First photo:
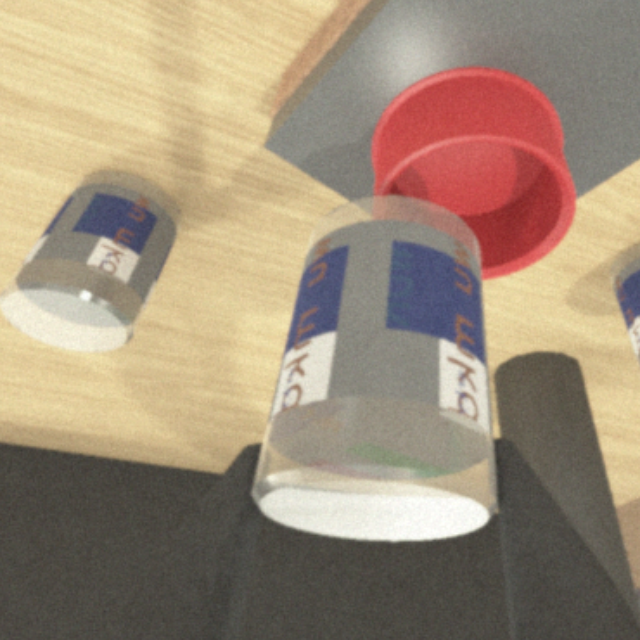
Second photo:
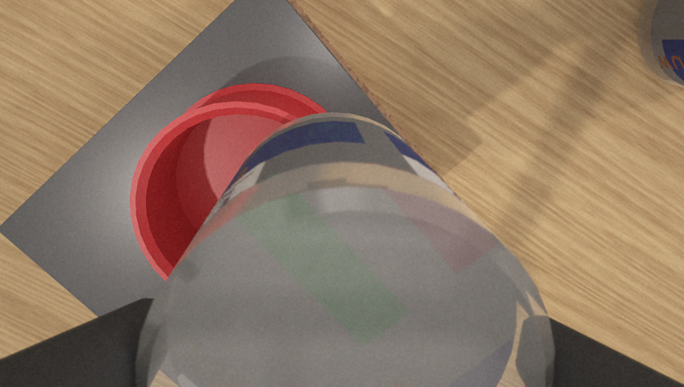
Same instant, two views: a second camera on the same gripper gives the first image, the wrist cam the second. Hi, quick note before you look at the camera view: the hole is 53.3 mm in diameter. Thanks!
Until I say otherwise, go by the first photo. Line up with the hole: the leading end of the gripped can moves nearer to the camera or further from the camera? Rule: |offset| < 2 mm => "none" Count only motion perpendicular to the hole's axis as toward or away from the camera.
Nearer

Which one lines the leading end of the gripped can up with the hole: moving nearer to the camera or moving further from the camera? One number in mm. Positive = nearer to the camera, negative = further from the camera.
5.0

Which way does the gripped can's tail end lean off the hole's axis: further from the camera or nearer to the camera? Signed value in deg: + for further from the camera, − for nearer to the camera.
1

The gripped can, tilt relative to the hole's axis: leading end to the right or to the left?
Right

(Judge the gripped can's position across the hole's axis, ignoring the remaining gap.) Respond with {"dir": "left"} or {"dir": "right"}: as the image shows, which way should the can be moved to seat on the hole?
{"dir": "right"}

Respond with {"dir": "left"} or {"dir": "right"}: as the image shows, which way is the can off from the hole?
{"dir": "left"}
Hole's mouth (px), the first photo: (473, 219)
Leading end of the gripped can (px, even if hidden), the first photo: (394, 252)
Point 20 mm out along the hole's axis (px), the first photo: (478, 270)
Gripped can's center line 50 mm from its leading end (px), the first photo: (382, 417)
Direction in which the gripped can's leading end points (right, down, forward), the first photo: [0.03, -0.75, 0.66]
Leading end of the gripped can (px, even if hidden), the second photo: (333, 211)
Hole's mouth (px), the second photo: (243, 214)
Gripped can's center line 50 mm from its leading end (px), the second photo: (342, 310)
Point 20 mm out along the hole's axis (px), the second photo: (228, 243)
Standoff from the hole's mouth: 7.9 mm
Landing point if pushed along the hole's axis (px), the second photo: (333, 201)
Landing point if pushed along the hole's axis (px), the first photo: (395, 233)

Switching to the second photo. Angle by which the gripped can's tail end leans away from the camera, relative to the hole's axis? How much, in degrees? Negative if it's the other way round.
-2

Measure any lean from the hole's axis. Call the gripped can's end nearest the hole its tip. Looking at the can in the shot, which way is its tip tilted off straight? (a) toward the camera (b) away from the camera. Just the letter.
b
